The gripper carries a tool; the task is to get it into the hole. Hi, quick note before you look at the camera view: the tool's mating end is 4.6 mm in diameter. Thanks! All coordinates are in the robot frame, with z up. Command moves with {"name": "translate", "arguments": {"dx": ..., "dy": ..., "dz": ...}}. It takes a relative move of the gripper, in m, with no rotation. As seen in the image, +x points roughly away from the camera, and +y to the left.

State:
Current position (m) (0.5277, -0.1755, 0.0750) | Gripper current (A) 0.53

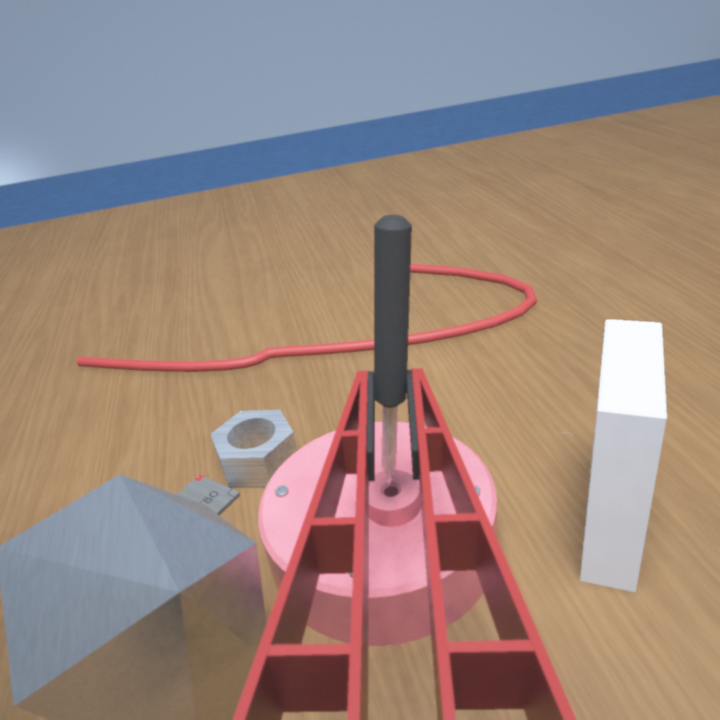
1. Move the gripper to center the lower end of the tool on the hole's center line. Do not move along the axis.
{"name": "translate", "arguments": {"dx": 0.0067, "dy": -0.0009, "dz": 0.0000}}
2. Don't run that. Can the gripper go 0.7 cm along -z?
{"name": "translate", "arguments": {"dx": 0.0000, "dy": 0.0000, "dz": -0.0070}}
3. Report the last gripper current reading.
0.53 A
